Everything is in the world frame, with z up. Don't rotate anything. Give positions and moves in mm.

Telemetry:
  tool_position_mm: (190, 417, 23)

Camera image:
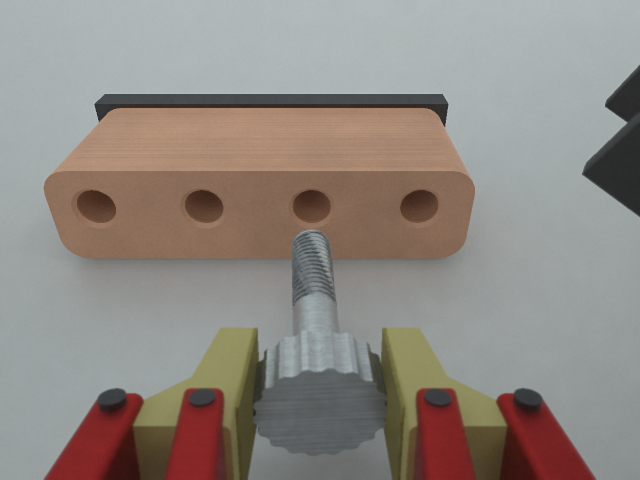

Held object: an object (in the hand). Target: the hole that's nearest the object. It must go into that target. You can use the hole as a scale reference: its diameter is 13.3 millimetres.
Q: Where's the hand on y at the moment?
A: 417 mm
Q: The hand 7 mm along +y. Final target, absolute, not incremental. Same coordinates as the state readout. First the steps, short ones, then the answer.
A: Now at (190, 417, 23)
Move by (0, 7, 0)
x: 190 + 0 = 190
y: 417 + 7 = 424
z: 23 + 0 = 23
Answer: (190, 424, 23)
